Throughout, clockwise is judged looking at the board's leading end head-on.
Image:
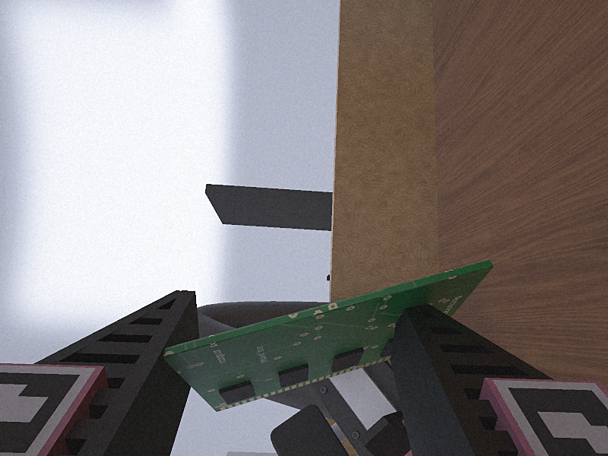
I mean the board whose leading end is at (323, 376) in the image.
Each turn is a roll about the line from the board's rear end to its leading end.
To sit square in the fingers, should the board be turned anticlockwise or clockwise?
Anticlockwise
